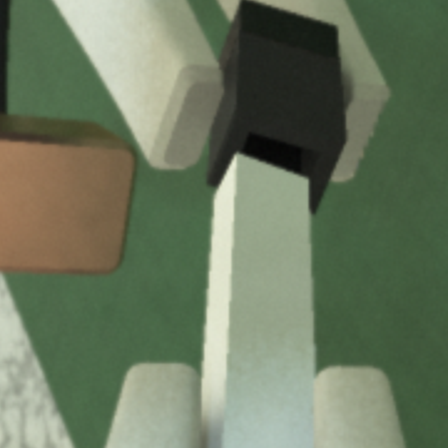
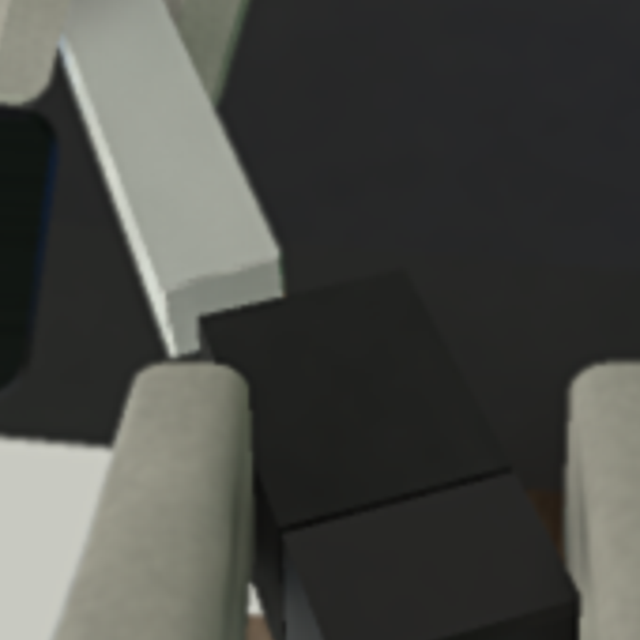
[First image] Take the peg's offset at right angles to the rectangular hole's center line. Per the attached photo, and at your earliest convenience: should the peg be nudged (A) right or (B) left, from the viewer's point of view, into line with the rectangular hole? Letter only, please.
A

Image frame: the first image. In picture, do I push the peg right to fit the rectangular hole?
Yes

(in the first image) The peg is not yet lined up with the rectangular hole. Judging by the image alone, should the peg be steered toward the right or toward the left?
Toward the right

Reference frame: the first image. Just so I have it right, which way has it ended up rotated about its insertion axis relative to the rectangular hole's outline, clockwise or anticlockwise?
Clockwise

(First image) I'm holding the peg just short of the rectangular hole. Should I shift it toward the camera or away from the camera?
I should shift it away from the camera.
